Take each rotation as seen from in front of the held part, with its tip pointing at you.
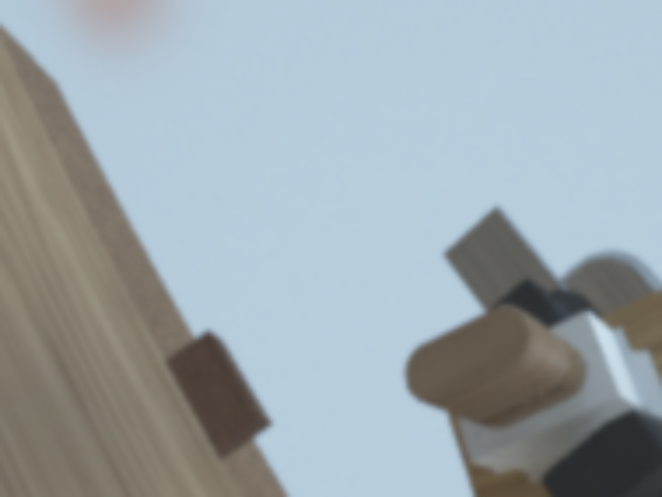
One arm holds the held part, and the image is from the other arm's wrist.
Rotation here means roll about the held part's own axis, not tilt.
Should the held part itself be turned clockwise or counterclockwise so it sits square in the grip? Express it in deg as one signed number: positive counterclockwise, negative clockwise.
16

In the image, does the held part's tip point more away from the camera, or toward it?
toward
